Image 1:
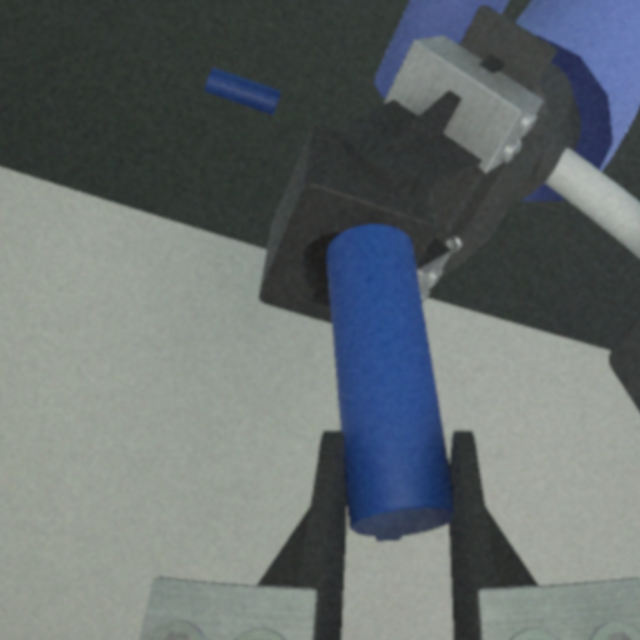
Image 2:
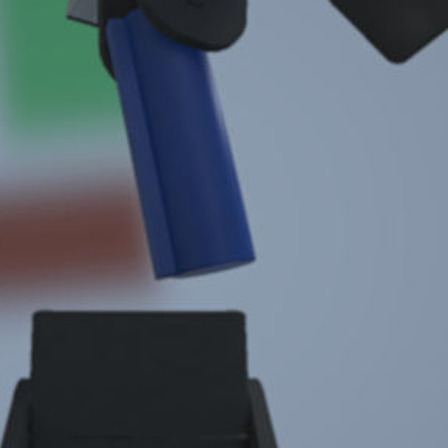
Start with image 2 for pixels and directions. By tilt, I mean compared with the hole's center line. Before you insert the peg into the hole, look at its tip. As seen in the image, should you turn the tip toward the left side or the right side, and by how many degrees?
The left side, 10 degrees

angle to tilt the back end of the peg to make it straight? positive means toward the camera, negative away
-11°

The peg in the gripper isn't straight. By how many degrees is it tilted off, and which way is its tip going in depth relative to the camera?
11°, tip away from the camera

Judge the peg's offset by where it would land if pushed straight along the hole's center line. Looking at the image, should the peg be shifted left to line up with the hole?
Yes

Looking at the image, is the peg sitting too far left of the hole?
No

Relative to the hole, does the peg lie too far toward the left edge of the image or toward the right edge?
It lies too far toward the right edge.
